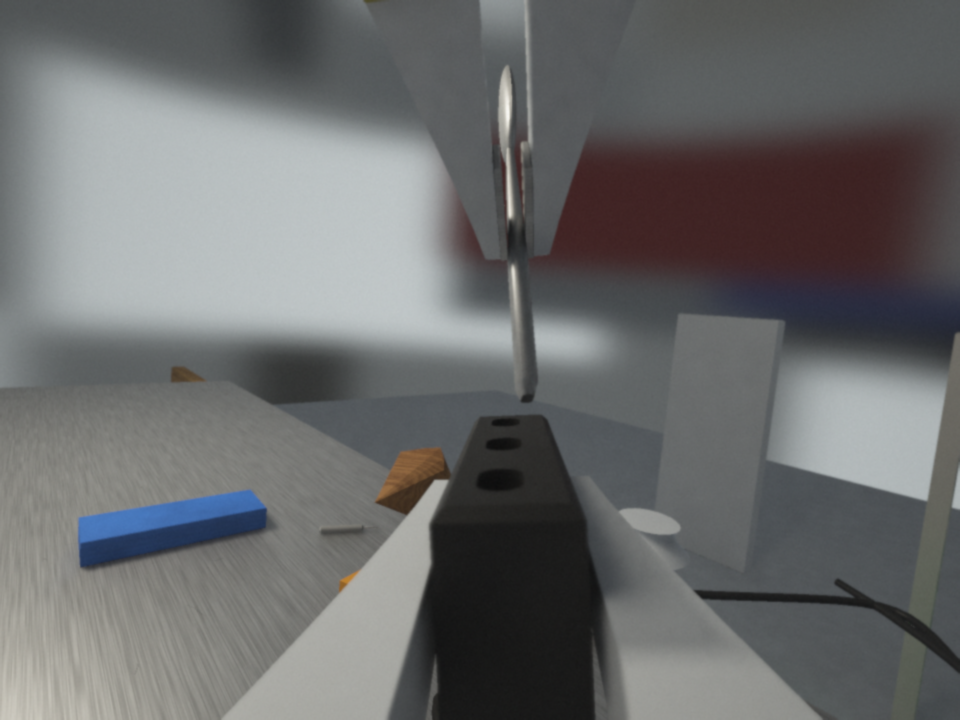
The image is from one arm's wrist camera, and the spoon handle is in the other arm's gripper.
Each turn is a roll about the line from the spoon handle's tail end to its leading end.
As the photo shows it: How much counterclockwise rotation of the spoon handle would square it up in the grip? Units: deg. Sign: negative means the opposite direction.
8
